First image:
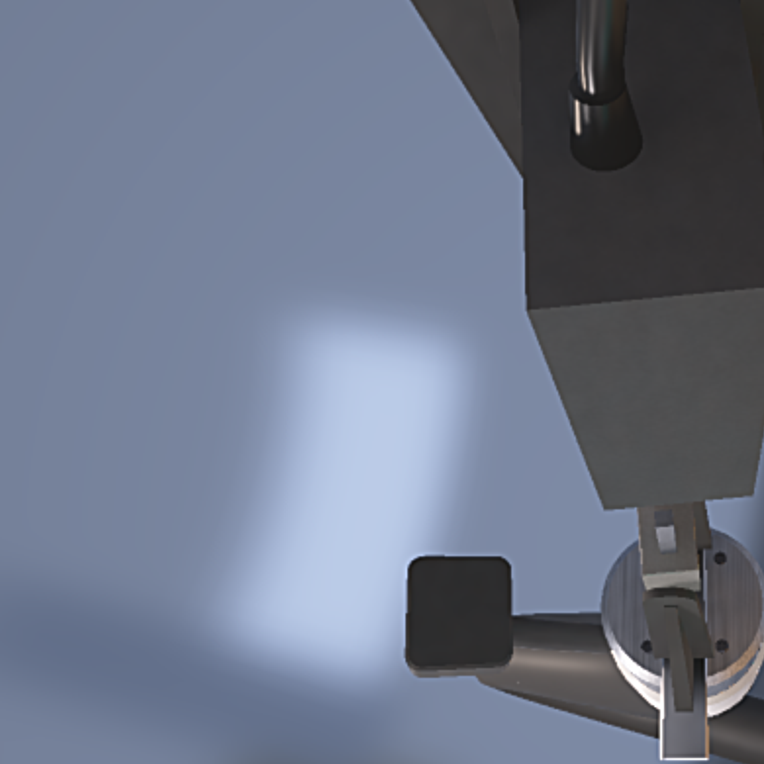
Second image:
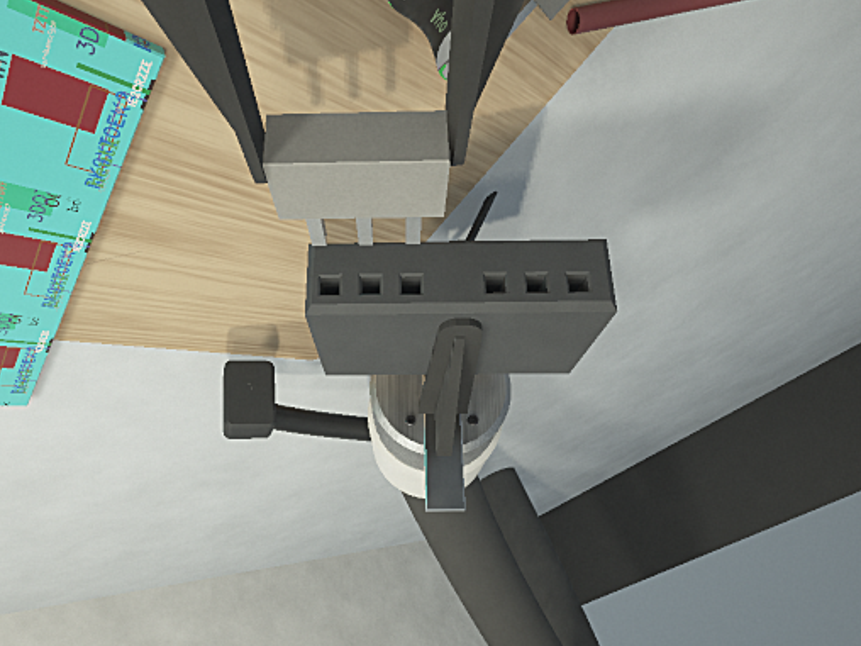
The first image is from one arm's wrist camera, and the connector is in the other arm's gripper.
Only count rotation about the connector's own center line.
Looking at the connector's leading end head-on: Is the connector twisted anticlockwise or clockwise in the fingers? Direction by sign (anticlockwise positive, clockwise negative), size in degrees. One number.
5
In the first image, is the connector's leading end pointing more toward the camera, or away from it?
toward
